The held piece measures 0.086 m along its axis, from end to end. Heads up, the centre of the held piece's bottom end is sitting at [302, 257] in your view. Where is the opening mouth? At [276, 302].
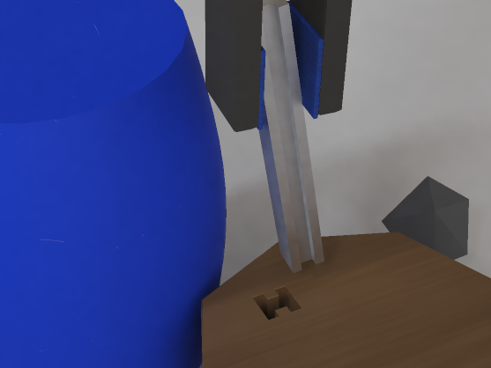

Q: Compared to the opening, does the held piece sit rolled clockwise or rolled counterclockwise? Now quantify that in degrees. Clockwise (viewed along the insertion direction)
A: 4° clockwise
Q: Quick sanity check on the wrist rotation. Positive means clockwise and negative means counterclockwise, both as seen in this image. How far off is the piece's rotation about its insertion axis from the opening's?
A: 4°
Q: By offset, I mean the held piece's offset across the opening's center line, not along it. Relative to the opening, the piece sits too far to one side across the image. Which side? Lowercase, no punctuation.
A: right
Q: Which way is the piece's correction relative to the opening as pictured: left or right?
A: Left
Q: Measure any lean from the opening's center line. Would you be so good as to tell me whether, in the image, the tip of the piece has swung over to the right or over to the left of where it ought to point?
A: It has swung 6° over to the right.
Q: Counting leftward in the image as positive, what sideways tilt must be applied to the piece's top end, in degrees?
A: -6°
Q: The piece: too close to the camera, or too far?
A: Too far
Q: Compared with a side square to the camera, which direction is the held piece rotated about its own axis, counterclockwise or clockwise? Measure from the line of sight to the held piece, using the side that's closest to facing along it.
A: Counterclockwise
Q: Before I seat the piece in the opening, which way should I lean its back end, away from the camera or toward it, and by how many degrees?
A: Away from the camera, by 2 degrees.
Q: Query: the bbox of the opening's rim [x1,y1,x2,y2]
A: [254, 287, 299, 318]
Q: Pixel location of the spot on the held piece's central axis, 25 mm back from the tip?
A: [292, 193]
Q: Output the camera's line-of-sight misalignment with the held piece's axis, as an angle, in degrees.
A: 47
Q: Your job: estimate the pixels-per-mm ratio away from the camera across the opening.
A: 2.3
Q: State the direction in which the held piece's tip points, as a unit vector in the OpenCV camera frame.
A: [0.18, 0.68, 0.71]
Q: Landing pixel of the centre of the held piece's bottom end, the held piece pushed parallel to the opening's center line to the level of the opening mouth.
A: [302, 271]
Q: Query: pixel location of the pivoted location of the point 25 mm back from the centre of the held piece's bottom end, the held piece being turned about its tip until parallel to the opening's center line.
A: [302, 190]
